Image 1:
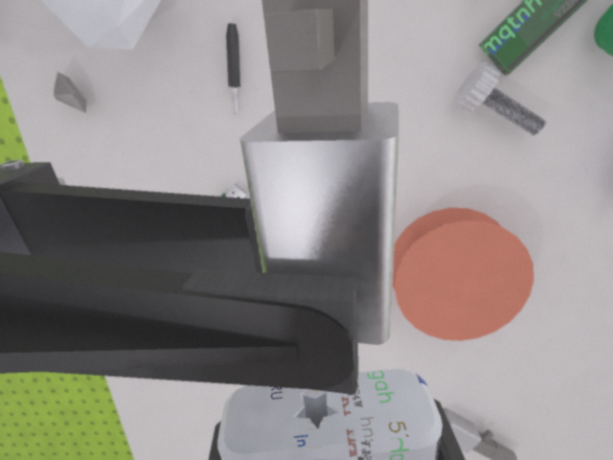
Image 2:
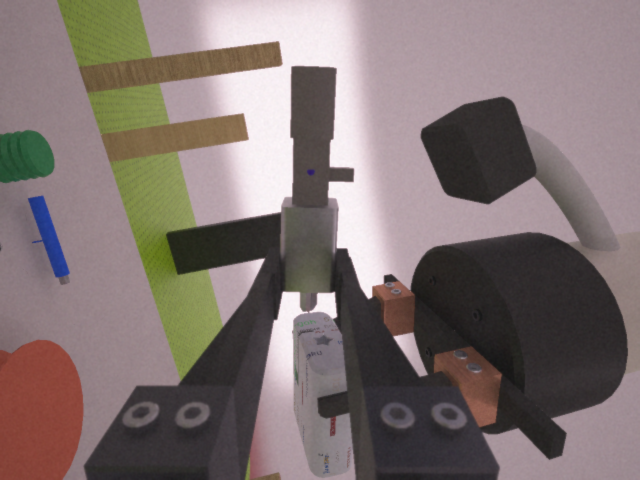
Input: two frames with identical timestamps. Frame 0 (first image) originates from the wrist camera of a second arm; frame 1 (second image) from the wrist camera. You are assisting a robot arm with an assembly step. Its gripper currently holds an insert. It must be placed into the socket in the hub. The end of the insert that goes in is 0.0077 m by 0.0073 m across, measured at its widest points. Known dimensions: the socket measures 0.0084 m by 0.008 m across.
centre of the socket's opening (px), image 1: (315, 407)
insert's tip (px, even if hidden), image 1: (338, 345)
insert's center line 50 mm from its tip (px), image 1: (324, 85)
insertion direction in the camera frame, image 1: [0.09, 0.87, 0.48]
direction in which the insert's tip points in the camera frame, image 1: [0.08, 0.86, 0.50]
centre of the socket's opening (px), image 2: (323, 340)
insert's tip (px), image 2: (307, 310)
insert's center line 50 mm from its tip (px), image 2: (310, 190)
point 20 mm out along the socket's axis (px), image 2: (324, 296)
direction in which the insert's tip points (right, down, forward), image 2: [-0.03, 0.96, 0.29]
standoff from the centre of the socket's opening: 1.11 cm
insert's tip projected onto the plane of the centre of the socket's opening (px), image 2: (307, 333)
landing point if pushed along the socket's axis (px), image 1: (341, 382)
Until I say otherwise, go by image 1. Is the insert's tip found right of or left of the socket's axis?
right
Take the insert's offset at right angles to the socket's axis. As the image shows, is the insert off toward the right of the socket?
Yes
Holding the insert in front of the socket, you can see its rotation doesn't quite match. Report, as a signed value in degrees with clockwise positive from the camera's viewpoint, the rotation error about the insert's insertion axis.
+15 degrees
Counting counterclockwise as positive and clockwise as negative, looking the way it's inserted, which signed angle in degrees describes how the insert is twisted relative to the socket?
-15°
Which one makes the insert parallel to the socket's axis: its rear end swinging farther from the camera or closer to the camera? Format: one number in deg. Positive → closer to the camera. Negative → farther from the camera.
-1
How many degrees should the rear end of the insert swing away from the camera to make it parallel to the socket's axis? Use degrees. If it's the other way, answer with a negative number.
1
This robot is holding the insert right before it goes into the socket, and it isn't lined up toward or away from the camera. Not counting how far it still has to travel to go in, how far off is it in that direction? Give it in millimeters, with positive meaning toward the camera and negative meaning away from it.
-5.4 mm
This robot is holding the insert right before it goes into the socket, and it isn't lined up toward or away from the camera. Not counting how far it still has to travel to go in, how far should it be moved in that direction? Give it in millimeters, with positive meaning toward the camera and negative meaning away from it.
+5.4 mm
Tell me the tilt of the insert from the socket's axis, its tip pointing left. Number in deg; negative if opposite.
1
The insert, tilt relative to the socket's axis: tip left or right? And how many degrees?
left, 1°
